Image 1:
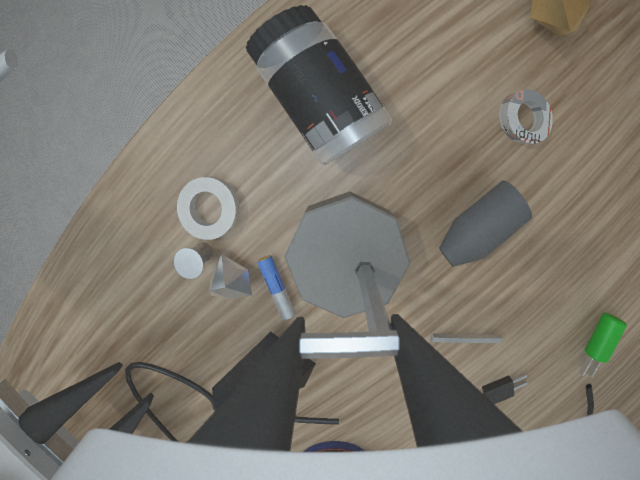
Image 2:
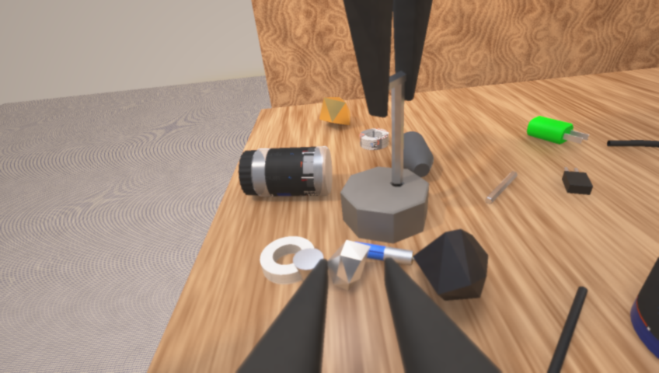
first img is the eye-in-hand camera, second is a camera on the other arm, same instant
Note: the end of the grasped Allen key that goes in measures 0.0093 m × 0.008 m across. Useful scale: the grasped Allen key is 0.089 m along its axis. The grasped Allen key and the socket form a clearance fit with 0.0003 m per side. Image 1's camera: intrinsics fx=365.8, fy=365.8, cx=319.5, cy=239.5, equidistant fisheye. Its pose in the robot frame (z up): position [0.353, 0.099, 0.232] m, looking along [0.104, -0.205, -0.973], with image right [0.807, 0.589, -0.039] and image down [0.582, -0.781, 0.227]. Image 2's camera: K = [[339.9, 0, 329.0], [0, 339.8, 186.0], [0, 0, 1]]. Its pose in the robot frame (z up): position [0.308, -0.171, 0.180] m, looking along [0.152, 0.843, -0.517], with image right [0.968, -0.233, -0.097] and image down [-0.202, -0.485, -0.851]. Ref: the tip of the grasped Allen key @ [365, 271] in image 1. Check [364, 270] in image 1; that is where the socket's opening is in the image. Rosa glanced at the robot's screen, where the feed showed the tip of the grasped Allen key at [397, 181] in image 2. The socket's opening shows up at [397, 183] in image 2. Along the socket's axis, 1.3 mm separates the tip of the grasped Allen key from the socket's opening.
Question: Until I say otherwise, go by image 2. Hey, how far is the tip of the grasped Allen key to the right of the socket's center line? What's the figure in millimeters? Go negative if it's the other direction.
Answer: 0.1

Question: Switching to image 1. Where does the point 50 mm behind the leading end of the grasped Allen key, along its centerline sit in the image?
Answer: [374, 305]

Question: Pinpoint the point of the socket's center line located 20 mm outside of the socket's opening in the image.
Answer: [367, 282]

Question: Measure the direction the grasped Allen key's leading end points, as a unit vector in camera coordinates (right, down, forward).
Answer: [0.04, -0.23, 0.97]

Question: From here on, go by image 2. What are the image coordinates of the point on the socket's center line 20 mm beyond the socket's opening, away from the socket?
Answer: [397, 162]

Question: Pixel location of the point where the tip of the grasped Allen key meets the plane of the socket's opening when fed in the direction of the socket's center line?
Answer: [397, 183]

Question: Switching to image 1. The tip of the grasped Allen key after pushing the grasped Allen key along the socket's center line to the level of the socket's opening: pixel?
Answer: [365, 270]

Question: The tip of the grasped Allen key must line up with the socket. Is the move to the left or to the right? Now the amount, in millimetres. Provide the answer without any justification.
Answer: Left, 0.2 mm

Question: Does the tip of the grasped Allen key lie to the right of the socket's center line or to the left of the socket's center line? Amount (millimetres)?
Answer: Right, 0.2 mm

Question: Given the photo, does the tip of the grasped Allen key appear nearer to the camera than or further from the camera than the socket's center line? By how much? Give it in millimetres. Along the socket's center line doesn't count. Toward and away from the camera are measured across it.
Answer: Further, 0.1 mm
